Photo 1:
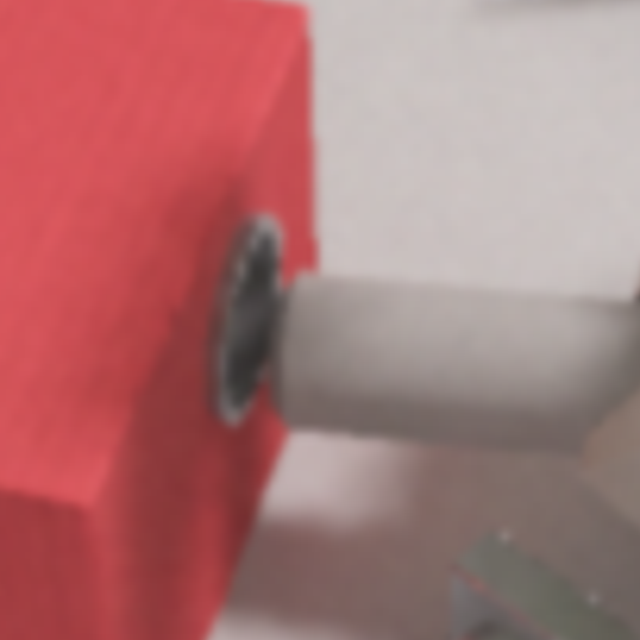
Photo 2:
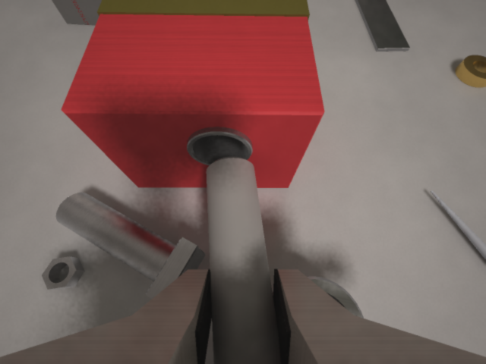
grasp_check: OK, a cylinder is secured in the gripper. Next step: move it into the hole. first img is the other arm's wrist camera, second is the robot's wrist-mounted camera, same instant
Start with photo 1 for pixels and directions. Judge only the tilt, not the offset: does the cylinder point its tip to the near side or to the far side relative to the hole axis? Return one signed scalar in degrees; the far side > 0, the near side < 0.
-2.1
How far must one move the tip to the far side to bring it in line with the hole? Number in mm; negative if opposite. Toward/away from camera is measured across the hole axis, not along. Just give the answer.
-8.5
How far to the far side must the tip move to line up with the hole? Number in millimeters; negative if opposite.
-8.5
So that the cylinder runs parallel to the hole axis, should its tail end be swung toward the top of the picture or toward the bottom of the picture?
down
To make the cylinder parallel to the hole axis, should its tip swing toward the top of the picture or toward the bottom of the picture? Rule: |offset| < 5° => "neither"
up
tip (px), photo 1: (281, 350)
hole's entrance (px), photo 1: (254, 320)
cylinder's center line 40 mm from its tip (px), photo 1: (605, 379)
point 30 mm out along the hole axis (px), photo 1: (497, 368)
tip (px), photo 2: (230, 166)
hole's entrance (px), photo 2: (219, 152)
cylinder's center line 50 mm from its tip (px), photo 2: (242, 302)
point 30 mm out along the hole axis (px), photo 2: (216, 229)
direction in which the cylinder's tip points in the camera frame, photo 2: [-0.10, -0.89, 0.45]
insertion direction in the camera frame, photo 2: [0.00, -0.91, 0.41]
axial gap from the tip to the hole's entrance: 2.0 mm
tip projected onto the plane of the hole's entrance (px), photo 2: (230, 162)
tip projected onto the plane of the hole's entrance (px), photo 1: (265, 347)
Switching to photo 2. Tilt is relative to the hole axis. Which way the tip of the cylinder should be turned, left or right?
It should be turned to the right.
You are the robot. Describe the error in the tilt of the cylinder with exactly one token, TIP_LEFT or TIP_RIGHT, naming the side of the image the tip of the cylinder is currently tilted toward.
TIP_LEFT
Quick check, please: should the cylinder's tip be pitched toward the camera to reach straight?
Yes
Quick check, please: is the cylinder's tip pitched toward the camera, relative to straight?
No
